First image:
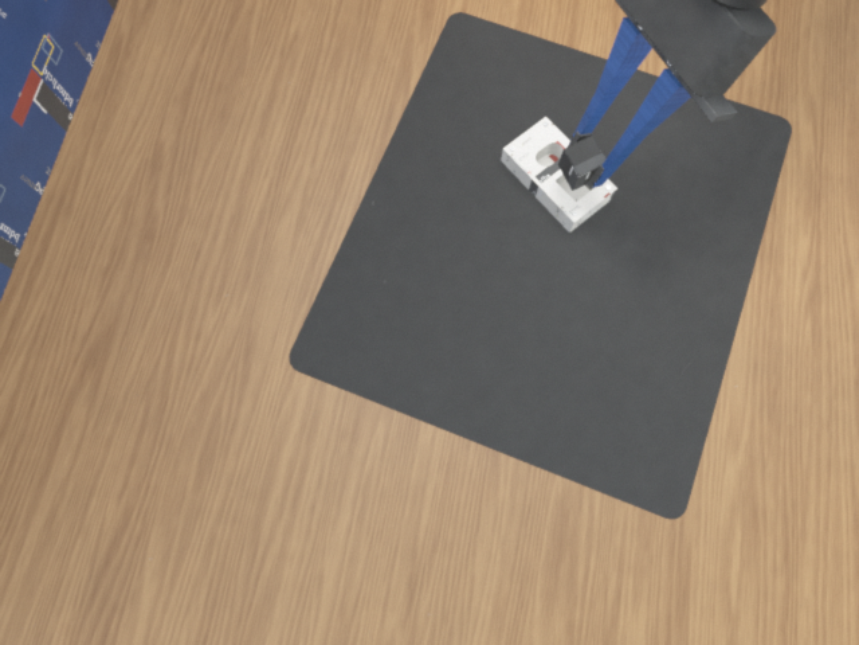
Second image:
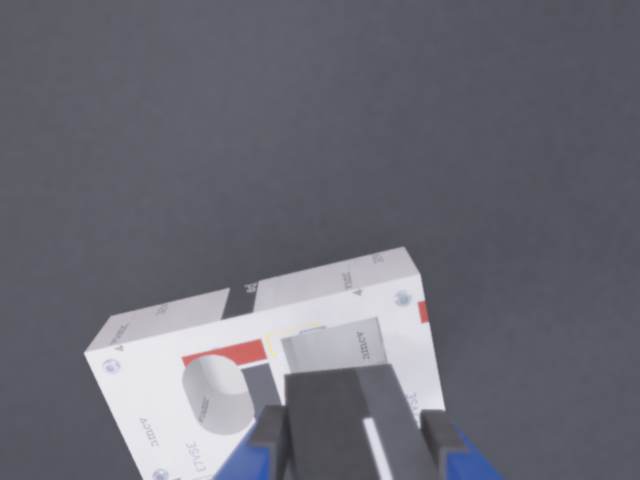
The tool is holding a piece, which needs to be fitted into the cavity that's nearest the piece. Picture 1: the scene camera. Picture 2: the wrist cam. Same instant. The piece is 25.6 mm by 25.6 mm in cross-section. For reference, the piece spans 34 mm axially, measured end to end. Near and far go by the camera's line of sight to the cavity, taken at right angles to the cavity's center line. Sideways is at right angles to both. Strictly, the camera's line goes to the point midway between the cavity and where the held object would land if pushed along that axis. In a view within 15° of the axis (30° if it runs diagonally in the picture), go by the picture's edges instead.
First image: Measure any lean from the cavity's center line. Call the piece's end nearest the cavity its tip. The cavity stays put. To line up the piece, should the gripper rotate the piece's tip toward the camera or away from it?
Rotate the tip 9° toward the camera.

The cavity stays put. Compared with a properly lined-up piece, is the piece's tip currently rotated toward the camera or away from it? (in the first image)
The tip is rotated 9° away from the camera.

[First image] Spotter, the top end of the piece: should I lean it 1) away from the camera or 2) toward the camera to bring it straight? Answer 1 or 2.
1

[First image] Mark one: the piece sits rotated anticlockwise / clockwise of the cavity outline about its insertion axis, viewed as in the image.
clockwise

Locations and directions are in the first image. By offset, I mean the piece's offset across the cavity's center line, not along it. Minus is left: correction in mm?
2.0 mm

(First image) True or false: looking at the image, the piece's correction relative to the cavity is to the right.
True

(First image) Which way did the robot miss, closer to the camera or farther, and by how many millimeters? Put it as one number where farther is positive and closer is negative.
+0.9 mm

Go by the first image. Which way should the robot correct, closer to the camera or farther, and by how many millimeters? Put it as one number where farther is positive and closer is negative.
-0.9 mm
